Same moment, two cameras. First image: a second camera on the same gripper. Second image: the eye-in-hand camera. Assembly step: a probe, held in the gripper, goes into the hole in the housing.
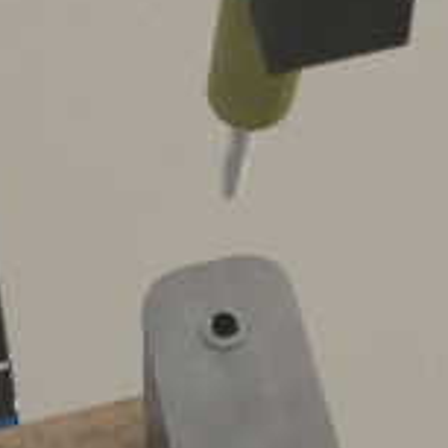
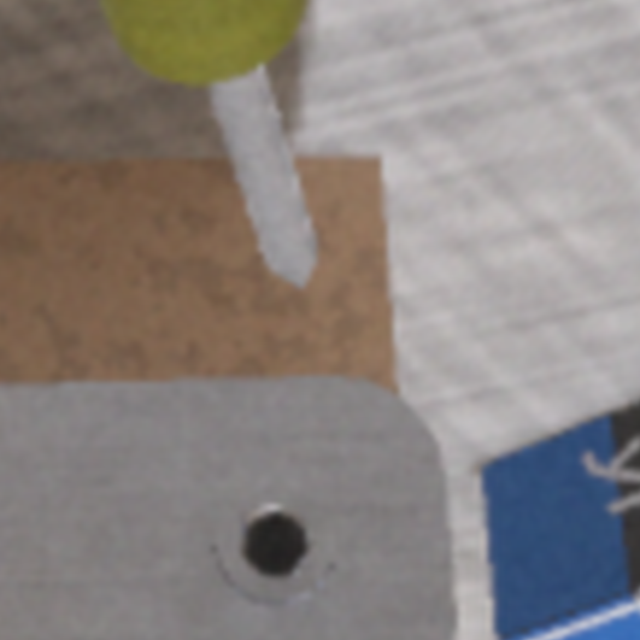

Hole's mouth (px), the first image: [224, 323]
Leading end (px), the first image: [226, 199]
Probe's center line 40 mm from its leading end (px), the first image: [254, 73]
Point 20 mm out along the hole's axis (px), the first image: [229, 259]
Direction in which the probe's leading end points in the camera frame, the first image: [-0.19, 0.51, 0.84]
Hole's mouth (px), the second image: [275, 541]
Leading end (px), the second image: [301, 284]
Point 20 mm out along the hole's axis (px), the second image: [294, 425]
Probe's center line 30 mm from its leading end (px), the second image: [223, 40]
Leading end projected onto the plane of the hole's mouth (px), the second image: [265, 524]
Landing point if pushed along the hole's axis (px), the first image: [218, 328]
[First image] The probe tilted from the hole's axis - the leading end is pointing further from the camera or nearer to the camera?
Further
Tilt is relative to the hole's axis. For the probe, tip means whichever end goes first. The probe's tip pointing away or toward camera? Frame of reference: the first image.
away
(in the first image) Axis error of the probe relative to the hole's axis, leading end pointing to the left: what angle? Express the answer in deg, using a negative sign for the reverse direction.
3
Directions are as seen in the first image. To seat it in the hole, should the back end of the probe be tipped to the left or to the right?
left
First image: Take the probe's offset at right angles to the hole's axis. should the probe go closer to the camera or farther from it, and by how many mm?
farther from the camera, 0.9 mm
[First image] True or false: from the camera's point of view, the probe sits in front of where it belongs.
True
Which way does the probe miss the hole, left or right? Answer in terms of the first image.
left
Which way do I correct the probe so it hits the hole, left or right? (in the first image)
right
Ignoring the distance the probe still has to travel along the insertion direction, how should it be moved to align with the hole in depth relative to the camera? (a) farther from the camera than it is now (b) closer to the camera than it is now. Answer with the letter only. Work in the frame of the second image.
b
